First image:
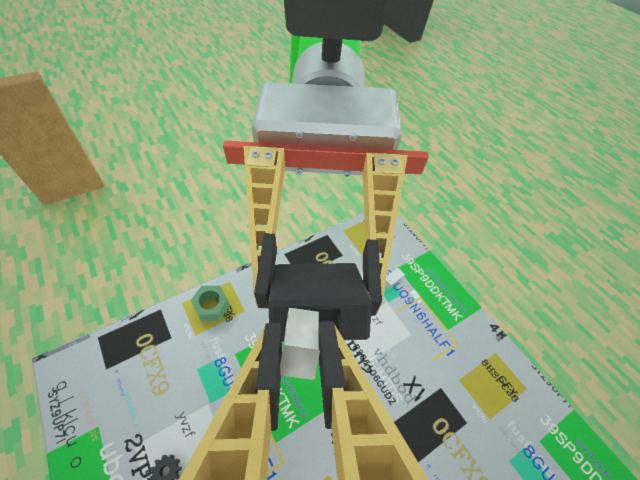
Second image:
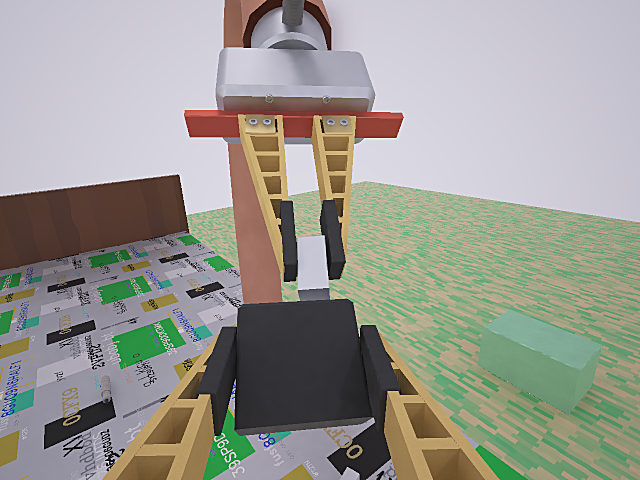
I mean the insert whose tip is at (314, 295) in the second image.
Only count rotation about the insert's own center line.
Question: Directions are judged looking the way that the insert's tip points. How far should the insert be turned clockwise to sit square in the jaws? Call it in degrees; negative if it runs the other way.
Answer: -9.0
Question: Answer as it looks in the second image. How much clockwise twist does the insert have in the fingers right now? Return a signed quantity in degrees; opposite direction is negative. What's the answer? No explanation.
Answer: -9.0
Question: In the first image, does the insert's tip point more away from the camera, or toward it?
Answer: Away
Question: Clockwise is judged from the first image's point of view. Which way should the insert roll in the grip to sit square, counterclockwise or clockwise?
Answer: Counterclockwise
